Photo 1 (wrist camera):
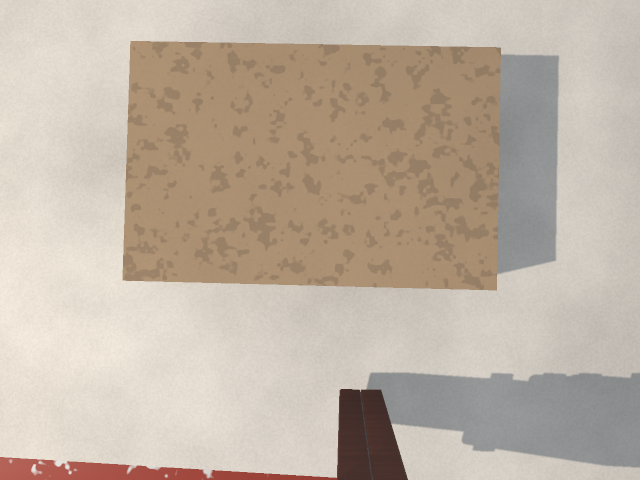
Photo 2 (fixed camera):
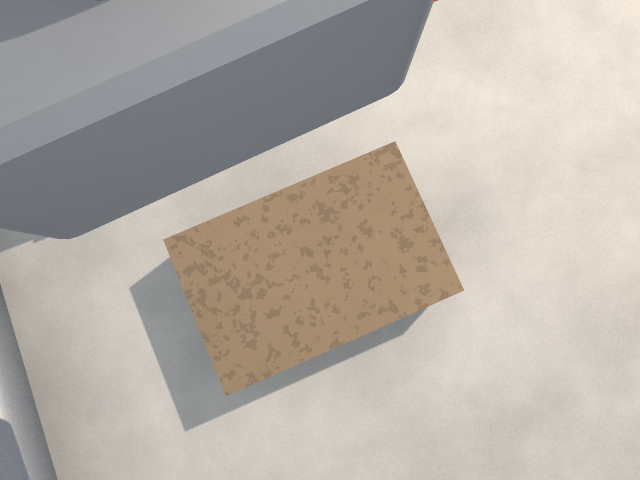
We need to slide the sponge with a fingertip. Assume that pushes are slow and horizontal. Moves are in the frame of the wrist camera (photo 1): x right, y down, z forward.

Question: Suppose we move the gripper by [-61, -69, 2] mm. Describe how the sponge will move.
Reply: It slides, and turns clockwise by about 30° (seen from above).
